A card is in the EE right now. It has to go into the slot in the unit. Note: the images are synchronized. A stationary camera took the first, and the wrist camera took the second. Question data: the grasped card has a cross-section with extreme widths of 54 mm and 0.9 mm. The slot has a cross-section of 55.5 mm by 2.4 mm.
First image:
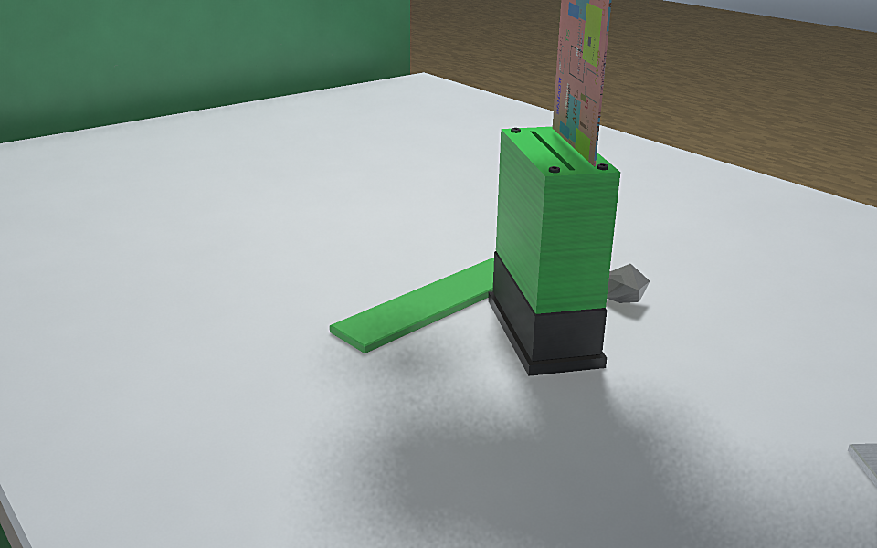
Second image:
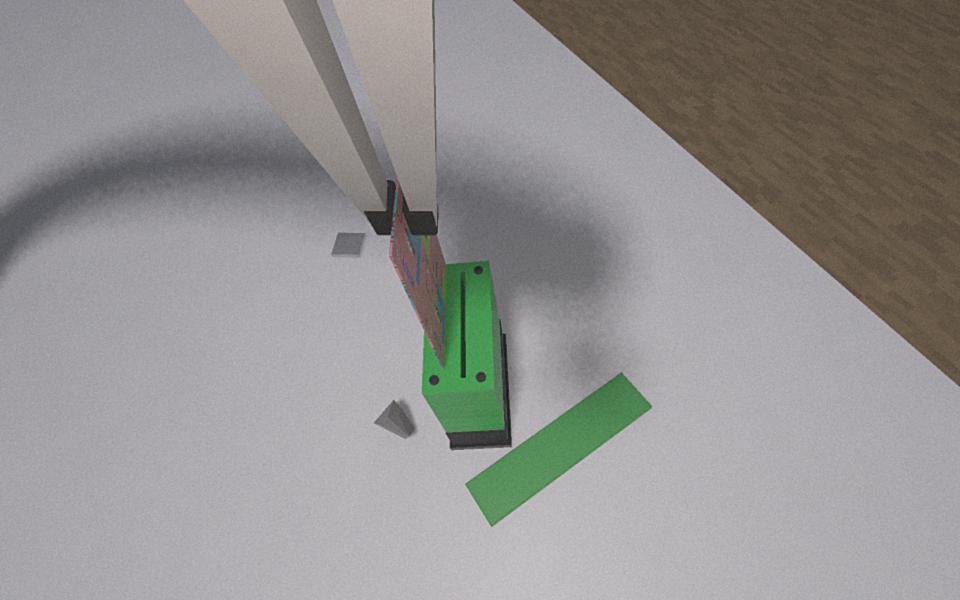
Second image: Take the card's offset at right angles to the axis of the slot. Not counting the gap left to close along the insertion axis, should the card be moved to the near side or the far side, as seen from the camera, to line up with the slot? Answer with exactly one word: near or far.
near
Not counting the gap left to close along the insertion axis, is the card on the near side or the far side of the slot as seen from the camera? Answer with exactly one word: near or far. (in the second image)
far
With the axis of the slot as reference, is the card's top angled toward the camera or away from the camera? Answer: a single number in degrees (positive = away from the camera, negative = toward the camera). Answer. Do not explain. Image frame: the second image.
0
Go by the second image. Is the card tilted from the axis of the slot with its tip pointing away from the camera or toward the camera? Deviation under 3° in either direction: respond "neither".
neither
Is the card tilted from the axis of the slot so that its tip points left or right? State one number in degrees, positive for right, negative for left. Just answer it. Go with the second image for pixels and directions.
0
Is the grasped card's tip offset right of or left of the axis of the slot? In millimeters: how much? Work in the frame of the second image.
Left, 7 mm
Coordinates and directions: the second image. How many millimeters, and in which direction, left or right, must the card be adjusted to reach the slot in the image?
7 mm, right
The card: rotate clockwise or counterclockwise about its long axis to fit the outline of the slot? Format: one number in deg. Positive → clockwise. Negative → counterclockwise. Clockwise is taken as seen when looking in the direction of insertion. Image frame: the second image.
-1
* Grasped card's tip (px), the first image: x=572, y=146
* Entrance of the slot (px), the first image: x=551, y=149
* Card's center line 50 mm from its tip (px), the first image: x=582, y=26
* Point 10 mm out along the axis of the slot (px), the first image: x=552, y=126
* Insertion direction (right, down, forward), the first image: [-0.01, 0.90, 0.44]
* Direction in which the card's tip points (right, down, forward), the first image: [-0.01, 0.90, 0.44]
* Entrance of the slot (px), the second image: x=463, y=321
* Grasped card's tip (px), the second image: x=444, y=315
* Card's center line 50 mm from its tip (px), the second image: x=421, y=252
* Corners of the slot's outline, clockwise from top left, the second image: x=460, y=271, x=465, y=271, x=466, y=377, x=460, y=378
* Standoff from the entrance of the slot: 2 mm
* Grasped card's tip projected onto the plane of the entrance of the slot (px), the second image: x=445, y=316
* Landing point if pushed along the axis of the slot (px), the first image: x=572, y=150
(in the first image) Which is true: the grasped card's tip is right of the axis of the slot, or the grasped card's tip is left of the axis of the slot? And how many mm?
Right, 9 mm
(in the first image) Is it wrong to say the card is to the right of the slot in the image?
No
